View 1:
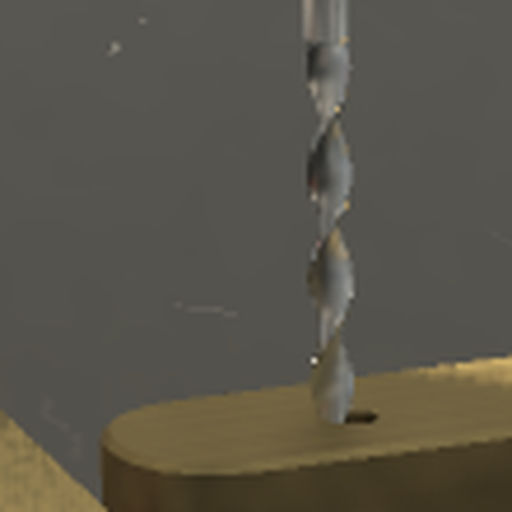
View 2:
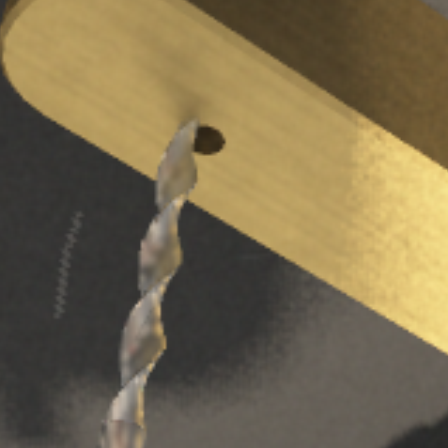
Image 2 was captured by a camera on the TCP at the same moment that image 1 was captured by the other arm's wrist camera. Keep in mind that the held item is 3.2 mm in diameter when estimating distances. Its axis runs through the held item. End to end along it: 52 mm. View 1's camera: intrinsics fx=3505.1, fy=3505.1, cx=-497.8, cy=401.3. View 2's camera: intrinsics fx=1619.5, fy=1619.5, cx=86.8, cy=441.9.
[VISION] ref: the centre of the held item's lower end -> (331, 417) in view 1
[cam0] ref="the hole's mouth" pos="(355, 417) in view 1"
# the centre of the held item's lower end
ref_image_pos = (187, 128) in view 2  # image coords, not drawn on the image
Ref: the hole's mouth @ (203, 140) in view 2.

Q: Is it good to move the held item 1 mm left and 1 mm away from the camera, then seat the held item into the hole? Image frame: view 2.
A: No. That move goes the wrong way. Shift the held item 1 mm right and 1 mm away from the camera. Then guide it straight in.
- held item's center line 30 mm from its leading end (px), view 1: (327, 23)
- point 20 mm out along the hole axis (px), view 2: (163, 341)
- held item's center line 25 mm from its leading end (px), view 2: (133, 386)
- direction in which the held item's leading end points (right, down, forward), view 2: [0.19, -0.84, 0.51]
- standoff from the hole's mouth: 0 mm
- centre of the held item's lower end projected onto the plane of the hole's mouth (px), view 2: (187, 127)
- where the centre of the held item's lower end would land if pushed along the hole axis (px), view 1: (331, 419)

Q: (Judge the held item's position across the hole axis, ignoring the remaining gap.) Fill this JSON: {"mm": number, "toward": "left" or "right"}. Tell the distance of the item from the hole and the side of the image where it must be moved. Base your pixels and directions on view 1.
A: {"mm": 2, "toward": "right"}

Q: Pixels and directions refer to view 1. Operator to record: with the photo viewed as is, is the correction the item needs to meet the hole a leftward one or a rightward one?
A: Rightward
